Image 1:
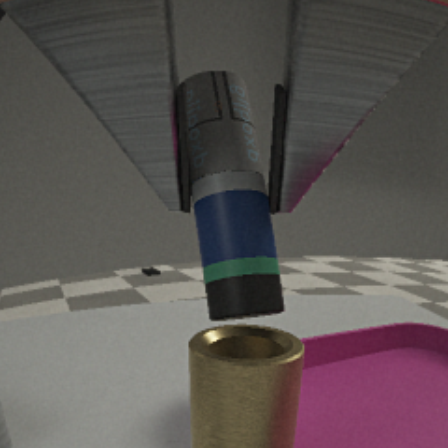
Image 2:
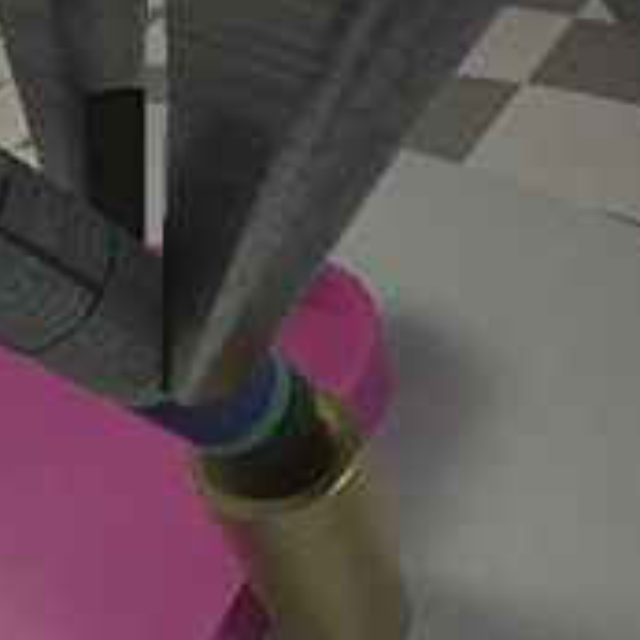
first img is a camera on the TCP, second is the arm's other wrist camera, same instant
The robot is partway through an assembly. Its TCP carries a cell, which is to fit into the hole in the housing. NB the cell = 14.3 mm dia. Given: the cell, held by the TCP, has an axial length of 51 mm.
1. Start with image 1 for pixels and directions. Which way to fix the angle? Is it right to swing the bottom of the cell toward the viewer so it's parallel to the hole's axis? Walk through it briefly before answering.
If it were straight, the cell would be seen about 73° from end-on
It's seen about 92° from end-on
Its back end leans 92 - 73 = 19° away from the viewer, so its bottom points toward the viewer
Answer: no
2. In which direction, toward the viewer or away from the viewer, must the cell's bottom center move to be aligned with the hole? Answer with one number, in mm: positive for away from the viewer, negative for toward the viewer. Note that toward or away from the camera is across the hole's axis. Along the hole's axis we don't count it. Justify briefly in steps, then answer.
Image 1: bottom at (247, 316), hole at (246, 341)
Image 2: bottom at (261, 416), hole at (271, 444)
Let g be the gap along the axis, d the offset away from image 1's camera, and s the offset to the right in image 1
s ≈ 0.0 mm
In image 1 it looks 4.7 mm out along the axis: 0.94 g + 0.35 d = 4.7
In image 2 it looks 0.3 mm across the axis (right is positive): -0.98 d - 0.2 s = 0.3
Solving: g = 5.1 mm, d = -0.3 mm
Answer: +0.3
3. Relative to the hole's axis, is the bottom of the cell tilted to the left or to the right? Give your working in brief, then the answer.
Bottom at (247, 316)
50 mm back along its center line: (210, 87)
If it were straight, that would be at (249, 50)
The difference has a component of 43.4 px to the left
At about 5.39 px/mm, that's 43.4 / 5.39 = 8.1 mm
Its back end leans asin(8.1 / 50) = 9° that way, so its bottom points to the right
Answer: right
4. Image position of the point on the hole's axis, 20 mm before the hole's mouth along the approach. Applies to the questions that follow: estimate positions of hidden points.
(249, 238)
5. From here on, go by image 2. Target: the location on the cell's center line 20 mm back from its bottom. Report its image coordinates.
(166, 351)
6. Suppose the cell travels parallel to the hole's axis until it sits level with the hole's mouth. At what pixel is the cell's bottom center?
(273, 442)
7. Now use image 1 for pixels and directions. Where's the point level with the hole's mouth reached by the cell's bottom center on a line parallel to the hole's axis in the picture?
(246, 342)
